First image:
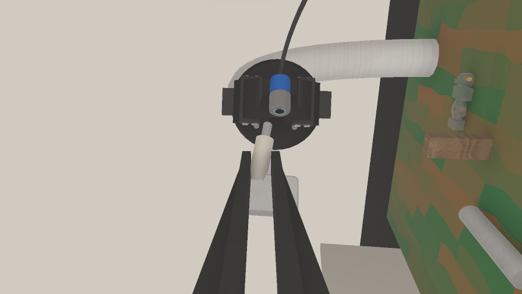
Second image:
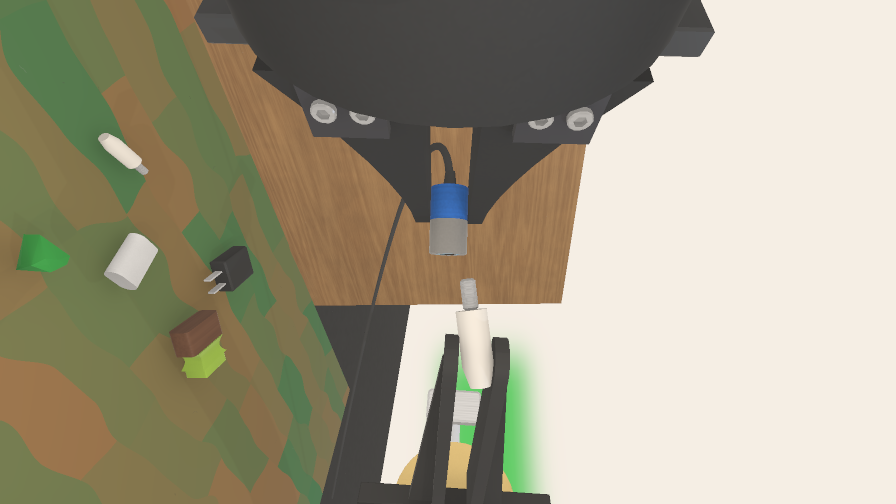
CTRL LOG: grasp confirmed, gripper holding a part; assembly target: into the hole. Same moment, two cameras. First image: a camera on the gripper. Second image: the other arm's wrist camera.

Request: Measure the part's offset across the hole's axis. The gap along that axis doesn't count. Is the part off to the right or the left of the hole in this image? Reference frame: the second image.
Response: The right
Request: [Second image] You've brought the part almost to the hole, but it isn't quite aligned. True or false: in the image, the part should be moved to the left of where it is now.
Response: True
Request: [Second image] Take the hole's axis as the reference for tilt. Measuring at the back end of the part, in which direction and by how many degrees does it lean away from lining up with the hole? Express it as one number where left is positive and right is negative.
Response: -8°
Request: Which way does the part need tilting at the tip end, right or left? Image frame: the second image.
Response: Right
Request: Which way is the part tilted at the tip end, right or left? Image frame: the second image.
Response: Left
